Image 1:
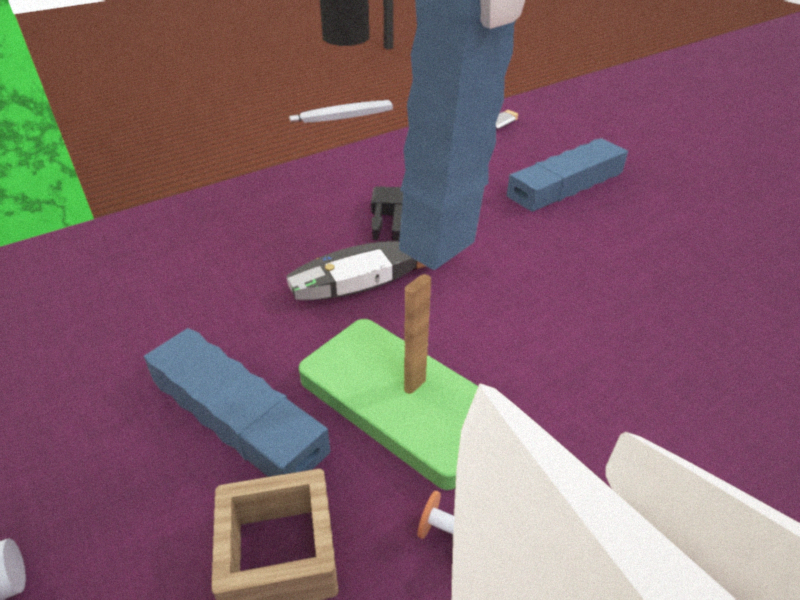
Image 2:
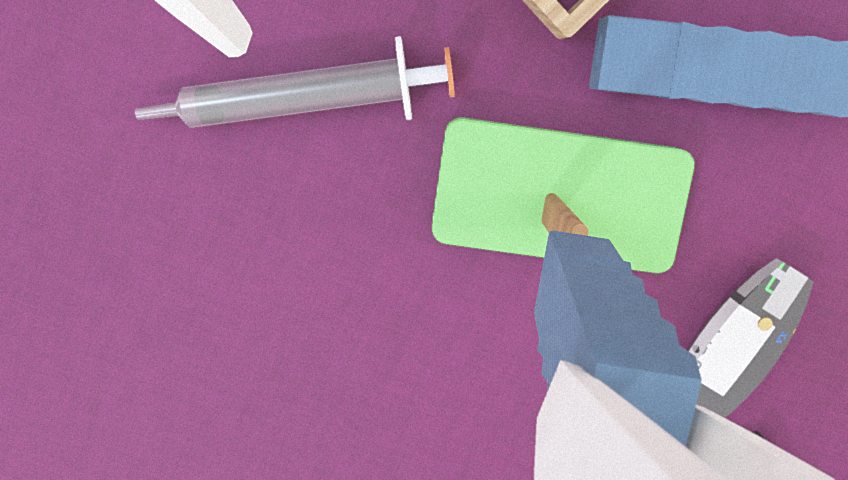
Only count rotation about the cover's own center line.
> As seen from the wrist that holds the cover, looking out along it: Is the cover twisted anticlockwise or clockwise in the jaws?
anticlockwise
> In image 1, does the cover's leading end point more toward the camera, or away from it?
away
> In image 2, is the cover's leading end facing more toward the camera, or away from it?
away
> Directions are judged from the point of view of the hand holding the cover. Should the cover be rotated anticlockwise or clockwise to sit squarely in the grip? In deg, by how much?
11° clockwise
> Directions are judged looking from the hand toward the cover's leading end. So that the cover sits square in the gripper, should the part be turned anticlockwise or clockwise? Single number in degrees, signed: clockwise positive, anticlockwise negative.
11
